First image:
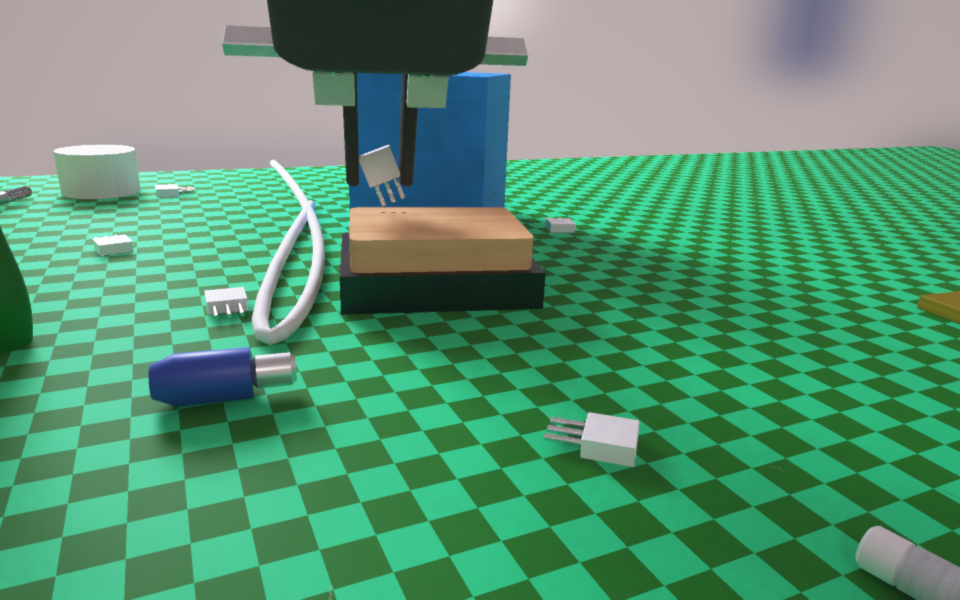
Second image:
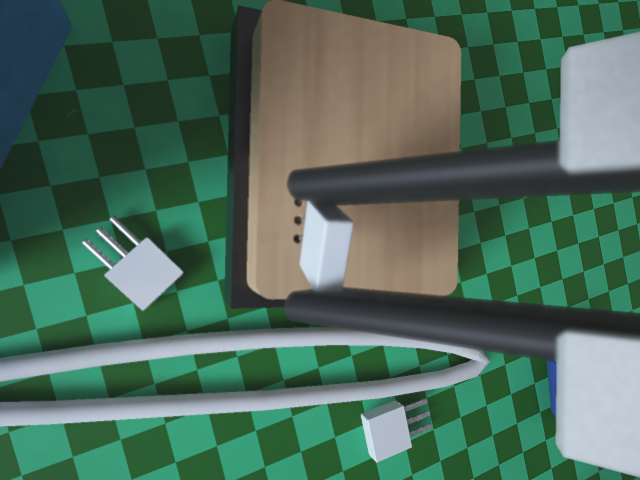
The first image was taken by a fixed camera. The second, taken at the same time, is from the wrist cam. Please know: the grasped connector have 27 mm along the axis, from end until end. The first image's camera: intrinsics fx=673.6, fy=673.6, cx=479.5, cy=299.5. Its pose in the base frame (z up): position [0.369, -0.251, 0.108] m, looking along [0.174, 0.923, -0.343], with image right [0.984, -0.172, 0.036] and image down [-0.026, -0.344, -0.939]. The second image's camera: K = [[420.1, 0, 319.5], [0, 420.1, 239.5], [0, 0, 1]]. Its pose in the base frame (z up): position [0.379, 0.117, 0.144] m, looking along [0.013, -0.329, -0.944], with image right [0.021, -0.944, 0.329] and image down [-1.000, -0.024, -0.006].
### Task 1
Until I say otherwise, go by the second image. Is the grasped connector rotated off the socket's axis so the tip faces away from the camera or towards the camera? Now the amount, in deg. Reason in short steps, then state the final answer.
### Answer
Tip at (304, 219)
20 mm back along its center line: (325, 247)
If it were straight, that would be at (331, 214)
The difference has a component of 9.4 px towards the camera
At about 4.25 px/mm, that's 9.4 / 4.25 = 2.2 mm
Its back end leans asin(2.2 / 20) = 6° that way, so its tip points away from the camera
Answer: Away, 6°
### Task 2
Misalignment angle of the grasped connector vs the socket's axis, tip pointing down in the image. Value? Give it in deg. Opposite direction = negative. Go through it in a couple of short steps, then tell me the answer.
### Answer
Tip at (304, 219)
20 mm back along its center line: (325, 247)
If it were straight, that would be at (331, 214)
The difference has a component of 31.3 px down in the image
At about 4.53 px/mm, that's 31.3 / 4.53 = 6.9 mm
Its back end leans asin(6.9 / 20) = 20° that way, so its tip points up in the image
Answer: -20
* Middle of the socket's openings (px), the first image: (393, 212)
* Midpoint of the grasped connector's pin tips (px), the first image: (393, 201)
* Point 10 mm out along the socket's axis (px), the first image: (393, 192)
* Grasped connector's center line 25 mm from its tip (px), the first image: (374, 154)
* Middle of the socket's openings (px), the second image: (298, 220)
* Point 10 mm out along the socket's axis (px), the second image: (309, 218)
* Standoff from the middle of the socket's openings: 5.4 mm
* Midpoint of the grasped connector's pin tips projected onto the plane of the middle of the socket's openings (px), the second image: (299, 220)
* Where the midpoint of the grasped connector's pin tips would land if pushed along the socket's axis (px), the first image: (393, 212)
